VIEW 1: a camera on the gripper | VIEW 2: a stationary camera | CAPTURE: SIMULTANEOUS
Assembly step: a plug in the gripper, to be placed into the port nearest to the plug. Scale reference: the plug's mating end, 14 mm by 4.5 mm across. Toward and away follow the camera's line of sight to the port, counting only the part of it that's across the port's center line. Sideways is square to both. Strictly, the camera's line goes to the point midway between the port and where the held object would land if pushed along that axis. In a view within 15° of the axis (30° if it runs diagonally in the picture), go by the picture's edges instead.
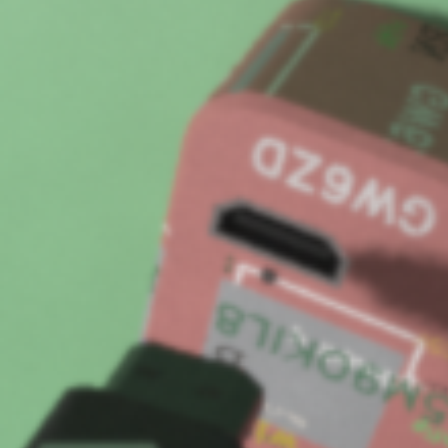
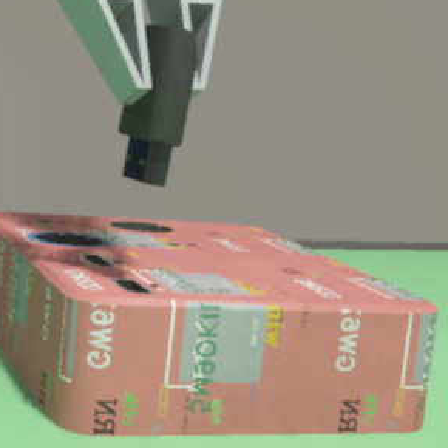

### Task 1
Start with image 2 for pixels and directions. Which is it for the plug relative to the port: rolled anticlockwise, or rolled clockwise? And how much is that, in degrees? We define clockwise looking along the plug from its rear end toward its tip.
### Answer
10.4 degrees anticlockwise
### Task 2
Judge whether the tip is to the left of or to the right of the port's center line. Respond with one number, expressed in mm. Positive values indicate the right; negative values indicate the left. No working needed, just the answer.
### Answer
-0.1
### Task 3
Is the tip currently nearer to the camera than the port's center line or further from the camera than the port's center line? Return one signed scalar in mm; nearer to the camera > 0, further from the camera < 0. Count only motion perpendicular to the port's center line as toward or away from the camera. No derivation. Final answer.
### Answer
0.0
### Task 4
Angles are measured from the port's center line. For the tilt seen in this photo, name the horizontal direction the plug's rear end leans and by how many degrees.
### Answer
Right, 5.2°
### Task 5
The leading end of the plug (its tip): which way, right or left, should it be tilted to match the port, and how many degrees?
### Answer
Right, 5.2°
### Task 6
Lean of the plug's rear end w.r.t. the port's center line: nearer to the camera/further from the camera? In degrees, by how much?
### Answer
1.4 degrees further
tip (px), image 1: [197, 368]
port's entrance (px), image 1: [279, 239]
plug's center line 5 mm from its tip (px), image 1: [175, 404]
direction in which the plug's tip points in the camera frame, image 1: [0.46, -0.58, 0.67]
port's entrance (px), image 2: [131, 286]
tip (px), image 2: [140, 181]
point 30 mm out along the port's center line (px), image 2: [144, 149]
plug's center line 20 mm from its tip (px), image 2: [158, 89]
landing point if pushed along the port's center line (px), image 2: [130, 286]
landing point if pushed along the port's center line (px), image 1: [280, 238]
